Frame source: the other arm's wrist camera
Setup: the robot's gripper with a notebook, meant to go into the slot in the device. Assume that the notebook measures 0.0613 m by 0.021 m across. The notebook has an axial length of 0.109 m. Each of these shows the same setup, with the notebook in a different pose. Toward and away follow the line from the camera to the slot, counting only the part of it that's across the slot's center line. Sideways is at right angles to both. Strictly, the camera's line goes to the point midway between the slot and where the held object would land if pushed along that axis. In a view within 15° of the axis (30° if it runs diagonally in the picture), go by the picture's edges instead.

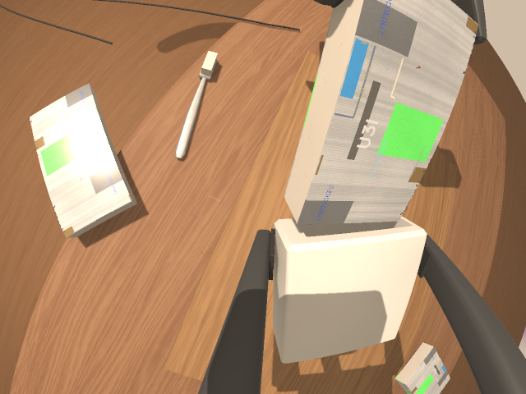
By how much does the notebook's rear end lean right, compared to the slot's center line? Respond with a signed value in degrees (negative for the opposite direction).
17
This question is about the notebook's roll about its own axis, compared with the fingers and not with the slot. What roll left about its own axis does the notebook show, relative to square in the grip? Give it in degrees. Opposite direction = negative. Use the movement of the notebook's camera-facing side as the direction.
-6
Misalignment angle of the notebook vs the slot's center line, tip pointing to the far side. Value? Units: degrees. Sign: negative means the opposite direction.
14

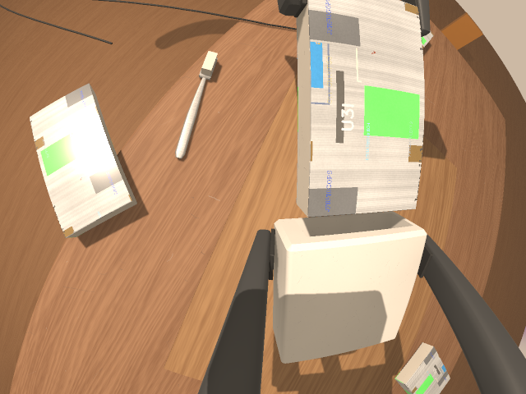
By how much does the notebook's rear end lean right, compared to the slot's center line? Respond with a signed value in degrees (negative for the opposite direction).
0
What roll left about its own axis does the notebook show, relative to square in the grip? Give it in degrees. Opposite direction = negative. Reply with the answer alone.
0
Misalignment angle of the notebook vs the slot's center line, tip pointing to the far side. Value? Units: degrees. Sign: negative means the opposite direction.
0

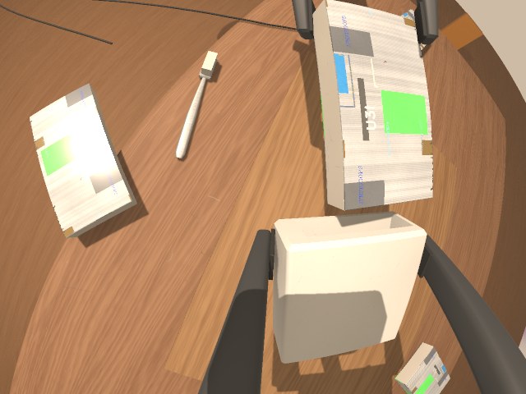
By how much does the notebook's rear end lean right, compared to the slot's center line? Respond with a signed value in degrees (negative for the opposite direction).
-6
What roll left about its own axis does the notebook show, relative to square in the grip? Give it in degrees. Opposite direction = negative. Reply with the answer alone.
-30
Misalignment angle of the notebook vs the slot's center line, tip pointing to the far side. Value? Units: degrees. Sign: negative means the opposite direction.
-4

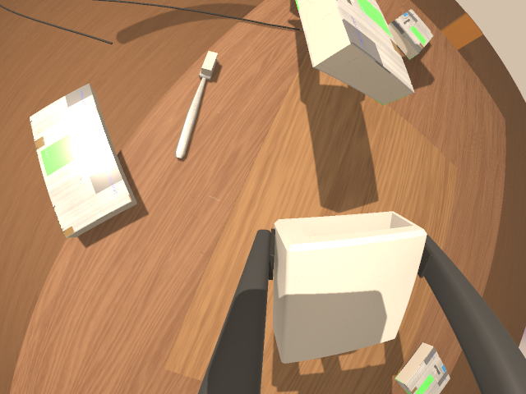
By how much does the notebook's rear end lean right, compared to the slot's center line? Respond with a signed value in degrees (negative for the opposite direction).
-14
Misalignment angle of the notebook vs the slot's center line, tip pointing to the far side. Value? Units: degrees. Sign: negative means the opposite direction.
-20

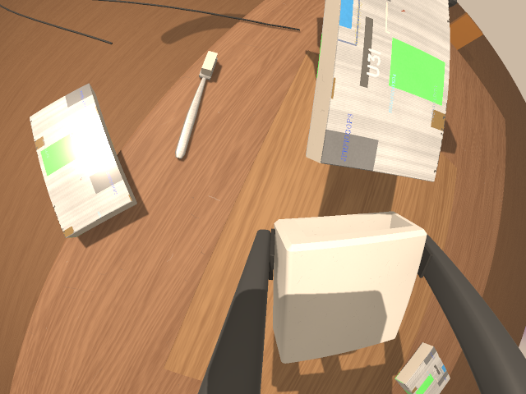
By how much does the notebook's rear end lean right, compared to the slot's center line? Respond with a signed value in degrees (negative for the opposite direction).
7
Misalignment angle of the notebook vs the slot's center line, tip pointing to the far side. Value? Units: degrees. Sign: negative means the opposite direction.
-4

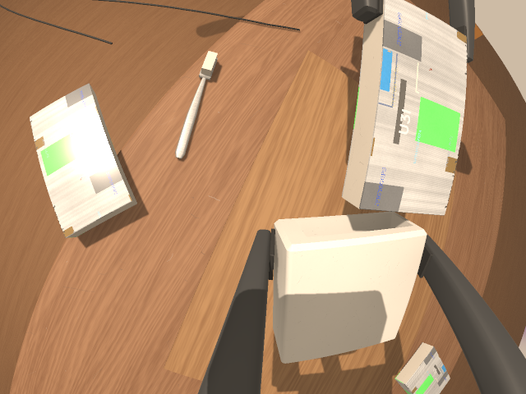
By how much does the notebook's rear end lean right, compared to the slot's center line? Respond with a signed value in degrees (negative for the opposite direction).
6
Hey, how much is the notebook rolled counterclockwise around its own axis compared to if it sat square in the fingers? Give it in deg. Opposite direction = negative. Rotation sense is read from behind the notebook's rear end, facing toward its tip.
0
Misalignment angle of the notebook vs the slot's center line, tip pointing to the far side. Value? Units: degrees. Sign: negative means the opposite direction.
-4

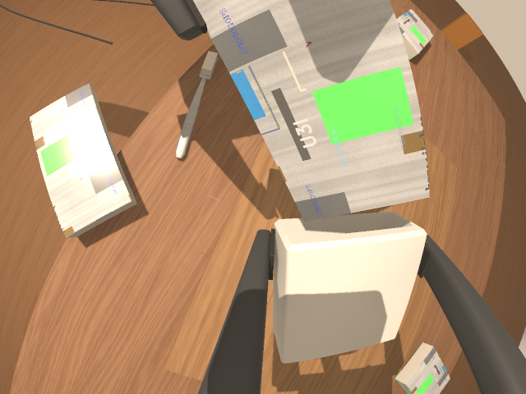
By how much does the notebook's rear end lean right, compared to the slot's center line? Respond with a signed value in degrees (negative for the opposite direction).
-16
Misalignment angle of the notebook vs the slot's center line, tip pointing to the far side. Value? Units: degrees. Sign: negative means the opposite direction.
26

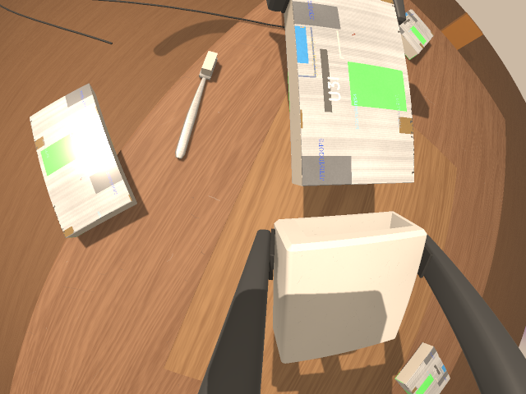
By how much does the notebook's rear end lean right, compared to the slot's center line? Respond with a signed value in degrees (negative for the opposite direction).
-5
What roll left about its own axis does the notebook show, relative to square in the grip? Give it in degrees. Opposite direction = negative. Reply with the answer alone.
1
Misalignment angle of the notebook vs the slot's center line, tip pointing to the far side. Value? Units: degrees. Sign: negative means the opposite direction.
-8
